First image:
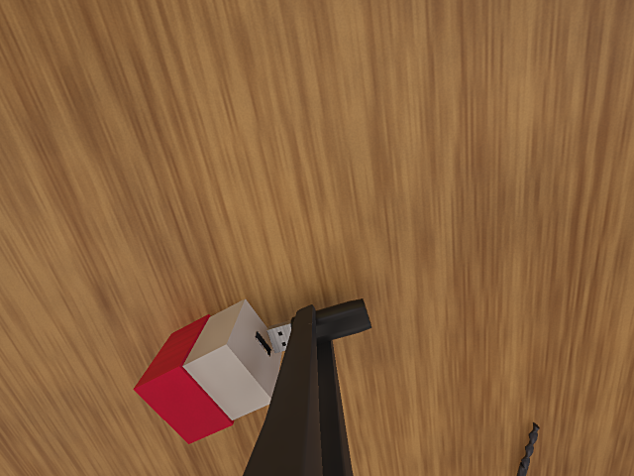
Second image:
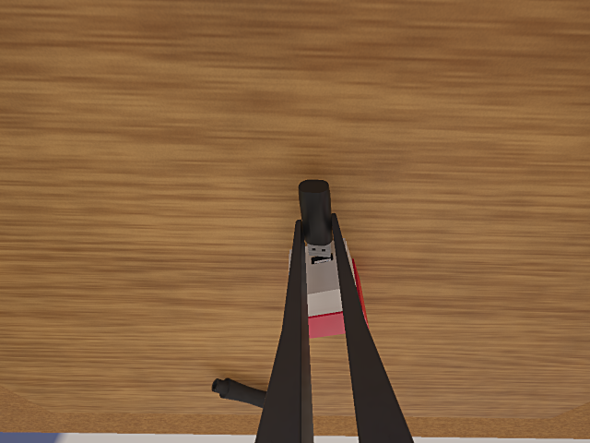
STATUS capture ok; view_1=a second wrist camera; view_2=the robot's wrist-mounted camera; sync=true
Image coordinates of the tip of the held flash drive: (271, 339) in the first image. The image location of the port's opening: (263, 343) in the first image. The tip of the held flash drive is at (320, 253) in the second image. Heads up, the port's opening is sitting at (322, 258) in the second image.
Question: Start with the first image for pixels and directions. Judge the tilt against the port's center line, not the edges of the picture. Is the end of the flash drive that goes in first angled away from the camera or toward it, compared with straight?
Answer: toward

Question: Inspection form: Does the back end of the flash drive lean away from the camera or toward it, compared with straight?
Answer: The back end leans 6° away from the camera.

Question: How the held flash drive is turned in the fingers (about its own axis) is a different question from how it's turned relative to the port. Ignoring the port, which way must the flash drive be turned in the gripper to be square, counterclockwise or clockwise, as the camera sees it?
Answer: It must be turned counterclockwise in the gripper.

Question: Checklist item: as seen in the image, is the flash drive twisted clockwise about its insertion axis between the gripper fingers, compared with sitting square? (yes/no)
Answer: Yes

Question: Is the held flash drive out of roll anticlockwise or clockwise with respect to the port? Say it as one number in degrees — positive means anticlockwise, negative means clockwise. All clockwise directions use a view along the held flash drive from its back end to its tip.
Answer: -13

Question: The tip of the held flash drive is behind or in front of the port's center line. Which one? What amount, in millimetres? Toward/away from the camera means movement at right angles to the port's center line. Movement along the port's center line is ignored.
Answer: 0 mm

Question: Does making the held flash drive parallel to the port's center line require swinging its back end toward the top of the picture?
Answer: yes
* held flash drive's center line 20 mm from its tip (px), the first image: (312, 328)
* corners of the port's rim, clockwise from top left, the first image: (257, 330), (271, 349), (269, 356), (255, 337)
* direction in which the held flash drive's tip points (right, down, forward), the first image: [-0.95, 0.30, 0.12]
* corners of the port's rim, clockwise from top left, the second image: (311, 257), (332, 253), (333, 260), (311, 264)
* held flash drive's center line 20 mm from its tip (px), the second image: (317, 228)
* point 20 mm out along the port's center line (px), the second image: (312, 235)
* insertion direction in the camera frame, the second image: [0.31, 0.69, 0.65]
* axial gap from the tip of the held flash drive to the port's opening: 5 mm
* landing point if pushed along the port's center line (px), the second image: (322, 258)
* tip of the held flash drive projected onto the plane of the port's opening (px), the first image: (263, 343)
